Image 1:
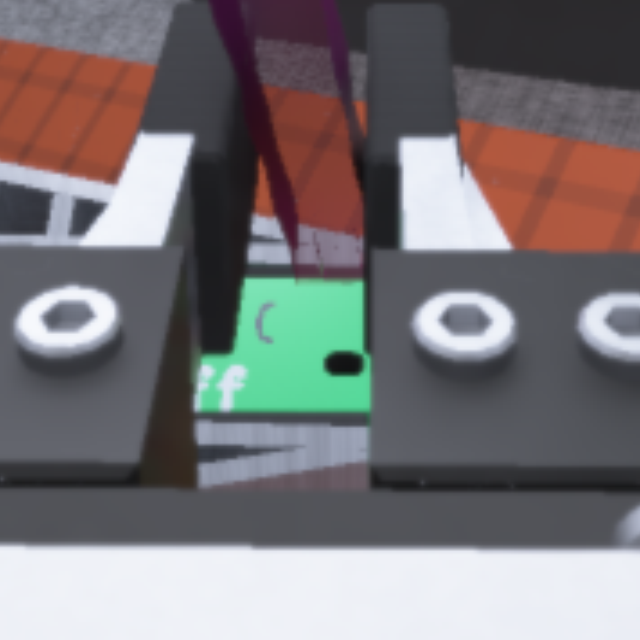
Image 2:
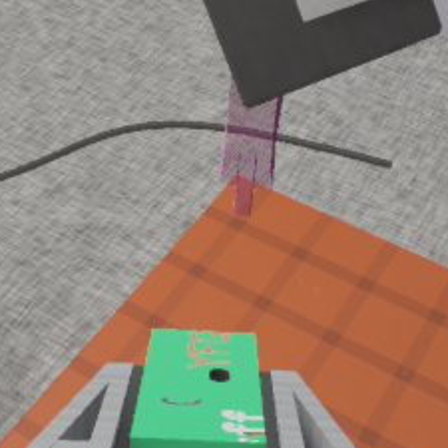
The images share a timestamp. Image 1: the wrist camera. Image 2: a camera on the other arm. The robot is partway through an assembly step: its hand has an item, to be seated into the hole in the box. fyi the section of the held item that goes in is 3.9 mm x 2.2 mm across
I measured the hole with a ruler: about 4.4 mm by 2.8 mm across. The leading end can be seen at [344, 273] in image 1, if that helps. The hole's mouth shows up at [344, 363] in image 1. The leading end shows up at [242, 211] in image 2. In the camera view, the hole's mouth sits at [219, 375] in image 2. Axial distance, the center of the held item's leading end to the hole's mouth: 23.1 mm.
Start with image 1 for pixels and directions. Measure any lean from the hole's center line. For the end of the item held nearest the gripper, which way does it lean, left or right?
left
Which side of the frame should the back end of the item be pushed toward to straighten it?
Right
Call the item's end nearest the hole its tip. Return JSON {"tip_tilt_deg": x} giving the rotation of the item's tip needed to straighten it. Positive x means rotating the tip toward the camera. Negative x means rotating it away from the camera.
{"tip_tilt_deg": 2}
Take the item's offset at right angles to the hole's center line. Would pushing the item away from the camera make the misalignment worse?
No
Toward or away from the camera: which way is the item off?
Toward the camera
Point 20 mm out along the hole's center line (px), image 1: [342, 272]
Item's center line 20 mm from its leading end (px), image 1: [316, 163]
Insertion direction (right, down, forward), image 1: [-0.02, 0.61, 0.79]
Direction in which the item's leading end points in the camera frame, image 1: [0.09, 0.57, 0.82]
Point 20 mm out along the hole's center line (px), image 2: [227, 233]
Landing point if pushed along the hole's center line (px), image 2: [232, 375]
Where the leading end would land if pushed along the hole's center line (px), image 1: [345, 378]
